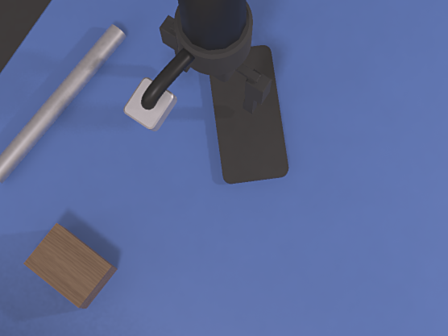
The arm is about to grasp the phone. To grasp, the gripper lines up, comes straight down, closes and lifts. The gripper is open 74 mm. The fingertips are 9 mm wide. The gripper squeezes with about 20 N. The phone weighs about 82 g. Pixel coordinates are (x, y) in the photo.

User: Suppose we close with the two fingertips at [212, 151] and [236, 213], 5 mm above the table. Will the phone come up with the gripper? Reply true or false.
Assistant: false
